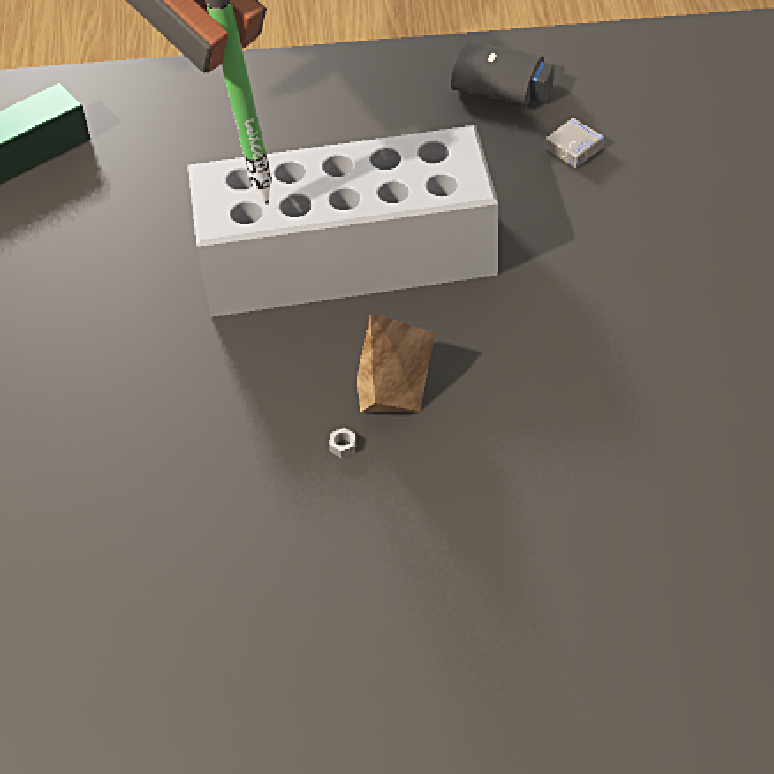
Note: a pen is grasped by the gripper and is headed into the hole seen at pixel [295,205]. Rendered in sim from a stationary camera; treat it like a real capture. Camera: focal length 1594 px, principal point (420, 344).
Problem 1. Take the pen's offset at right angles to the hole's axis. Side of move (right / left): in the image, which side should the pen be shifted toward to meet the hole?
Right
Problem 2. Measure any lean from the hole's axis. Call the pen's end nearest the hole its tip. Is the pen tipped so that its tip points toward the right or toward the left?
Its tip points toward the right.
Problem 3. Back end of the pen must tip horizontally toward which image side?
Right
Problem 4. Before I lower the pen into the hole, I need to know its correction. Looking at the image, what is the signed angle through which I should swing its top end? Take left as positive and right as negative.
-4°
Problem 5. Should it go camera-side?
No.
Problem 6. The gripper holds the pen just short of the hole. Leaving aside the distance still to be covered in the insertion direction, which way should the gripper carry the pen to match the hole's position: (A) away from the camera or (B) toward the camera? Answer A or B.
A
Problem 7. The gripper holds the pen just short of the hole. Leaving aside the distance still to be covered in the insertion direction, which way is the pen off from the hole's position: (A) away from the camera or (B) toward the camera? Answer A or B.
B
